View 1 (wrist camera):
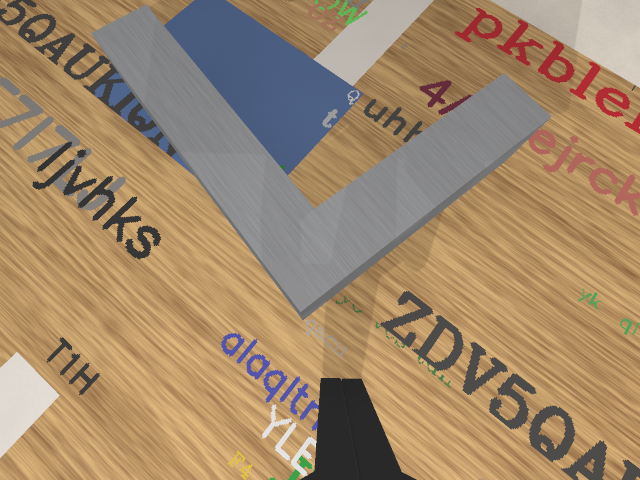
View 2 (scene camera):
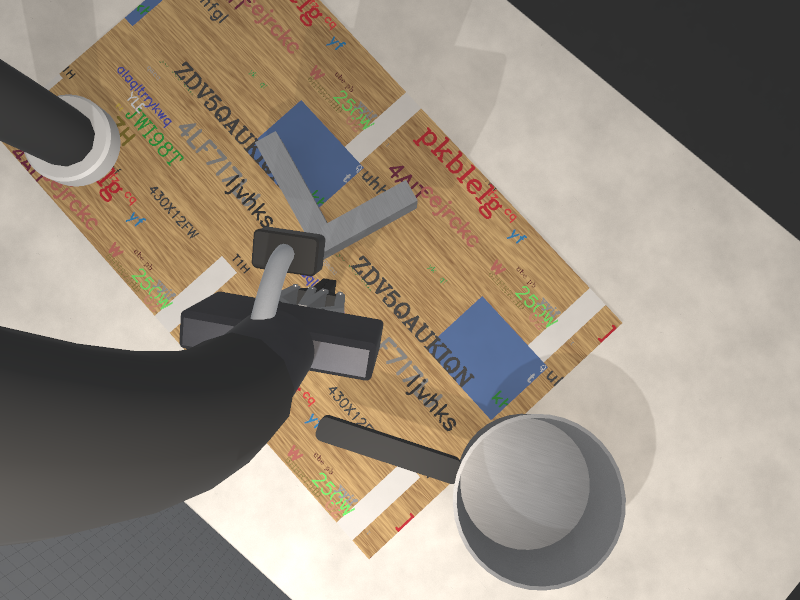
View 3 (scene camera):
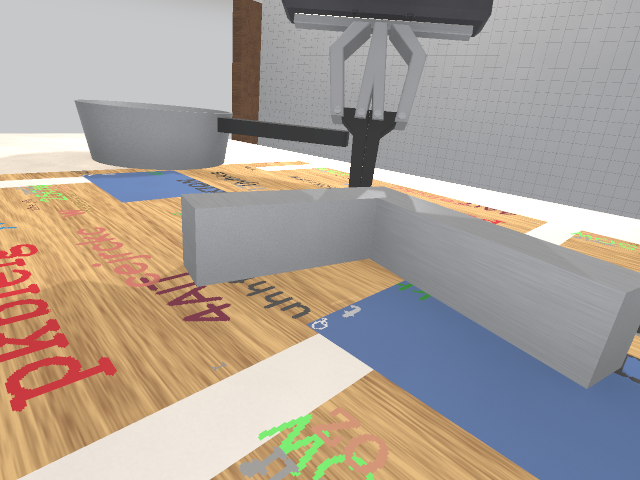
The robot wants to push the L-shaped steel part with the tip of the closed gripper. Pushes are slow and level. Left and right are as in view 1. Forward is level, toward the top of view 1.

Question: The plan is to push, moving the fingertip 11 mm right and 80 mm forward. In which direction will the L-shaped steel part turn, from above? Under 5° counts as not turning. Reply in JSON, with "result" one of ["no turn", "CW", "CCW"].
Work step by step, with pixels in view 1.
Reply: The push goes from [340, 403] to [366, 177].
In view 1, it goes mostly up.
The center of mass is at [305, 169].
The push's line passes right of the center of mass.
Pushing up, right of the center of mass, turns it counterclockwise.
Answer: {"result": "CCW"}

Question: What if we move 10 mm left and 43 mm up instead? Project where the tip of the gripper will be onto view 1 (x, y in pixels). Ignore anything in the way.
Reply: [307, 432]

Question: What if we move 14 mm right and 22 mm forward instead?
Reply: [380, 331]

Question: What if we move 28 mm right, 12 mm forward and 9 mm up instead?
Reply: [434, 363]

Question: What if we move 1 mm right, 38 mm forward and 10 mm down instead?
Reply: [339, 290]
